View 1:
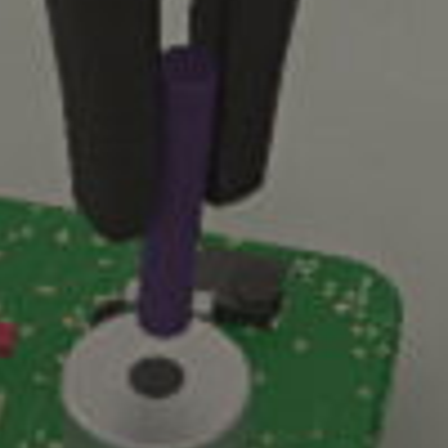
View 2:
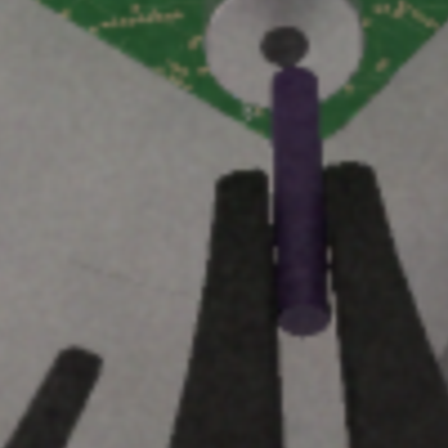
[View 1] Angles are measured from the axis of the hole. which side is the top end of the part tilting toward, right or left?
right

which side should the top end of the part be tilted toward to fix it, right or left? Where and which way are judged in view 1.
left

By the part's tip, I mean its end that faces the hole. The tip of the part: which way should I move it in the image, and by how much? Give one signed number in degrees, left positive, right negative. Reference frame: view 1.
-2°

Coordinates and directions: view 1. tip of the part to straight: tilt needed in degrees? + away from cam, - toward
-7°
